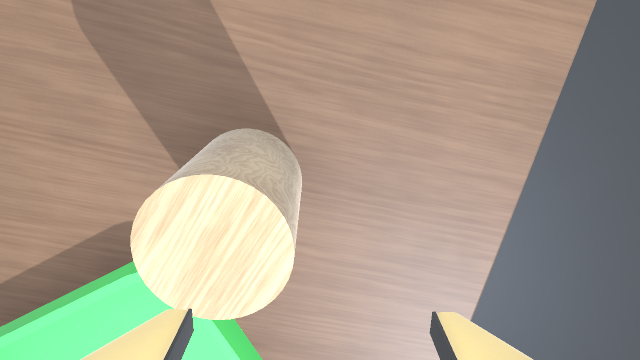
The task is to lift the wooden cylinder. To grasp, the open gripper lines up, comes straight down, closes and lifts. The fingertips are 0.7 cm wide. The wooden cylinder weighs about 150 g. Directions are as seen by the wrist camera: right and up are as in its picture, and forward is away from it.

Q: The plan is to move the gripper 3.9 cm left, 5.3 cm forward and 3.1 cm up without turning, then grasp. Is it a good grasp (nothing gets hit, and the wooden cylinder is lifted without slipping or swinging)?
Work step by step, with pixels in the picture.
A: Open fingertips: (140, 198) and (301, 200)
Their height above the table: 6.6 cm
Way in: clear.
The fingers overlap it by 1.8 cm from their tips.
Width at the pads: 5.7 cm
Once gripped, the pads press on it about 20° from head-on.
Weight: about 150 g
Center of mass: (234, 208), 1.4 cm horizontally from the middle of where it's gripped
The pads can hold that.
Answer: Yes
